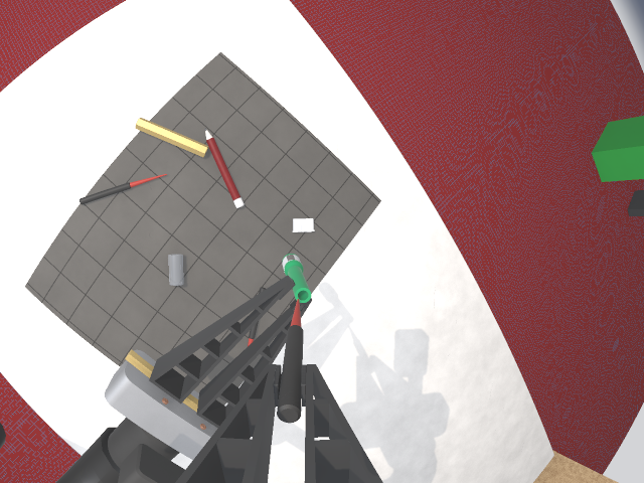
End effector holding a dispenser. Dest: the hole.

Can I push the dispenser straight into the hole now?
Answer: Not yet. Swing the dispenser's back end 7 degrees to the right and 5 degrees further from the camera, pivoting on its tip. Shift the dispenser 4 mm to the right and 1 mm nearer to the camera. Then push it straight in.
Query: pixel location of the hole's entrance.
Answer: (303, 295)
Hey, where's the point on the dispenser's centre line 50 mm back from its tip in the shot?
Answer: (295, 333)
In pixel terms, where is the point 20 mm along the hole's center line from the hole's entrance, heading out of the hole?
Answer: (307, 307)
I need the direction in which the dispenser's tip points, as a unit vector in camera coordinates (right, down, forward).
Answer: [-0.03, -0.18, 0.98]
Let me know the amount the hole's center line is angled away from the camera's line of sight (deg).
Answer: 23 degrees
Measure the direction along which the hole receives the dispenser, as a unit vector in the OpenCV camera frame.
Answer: [-0.18, -0.22, 0.96]
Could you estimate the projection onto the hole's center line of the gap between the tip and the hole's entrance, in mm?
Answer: 1 mm
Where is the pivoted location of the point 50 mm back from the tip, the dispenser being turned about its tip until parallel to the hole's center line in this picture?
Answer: (310, 336)
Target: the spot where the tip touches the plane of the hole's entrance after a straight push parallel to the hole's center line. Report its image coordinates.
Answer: (298, 299)
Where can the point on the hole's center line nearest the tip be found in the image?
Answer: (303, 296)
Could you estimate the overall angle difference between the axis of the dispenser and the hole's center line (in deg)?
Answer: 9 degrees
